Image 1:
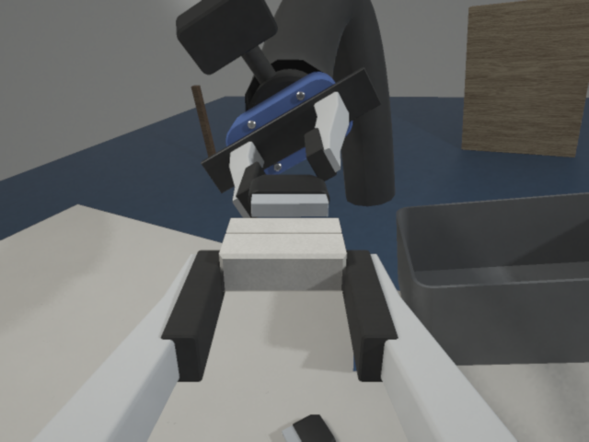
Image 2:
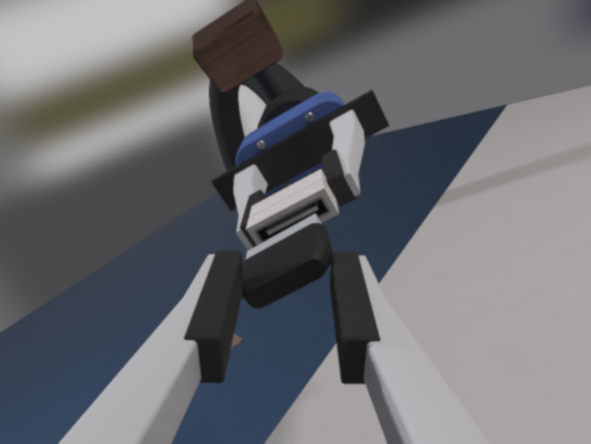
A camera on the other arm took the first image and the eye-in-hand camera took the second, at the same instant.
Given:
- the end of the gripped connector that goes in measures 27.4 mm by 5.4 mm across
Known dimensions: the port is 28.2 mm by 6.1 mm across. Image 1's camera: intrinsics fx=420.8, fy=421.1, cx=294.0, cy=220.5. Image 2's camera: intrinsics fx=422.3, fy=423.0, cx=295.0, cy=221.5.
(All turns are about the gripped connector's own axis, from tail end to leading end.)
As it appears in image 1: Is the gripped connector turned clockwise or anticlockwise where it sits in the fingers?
clockwise
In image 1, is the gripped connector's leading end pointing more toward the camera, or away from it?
toward
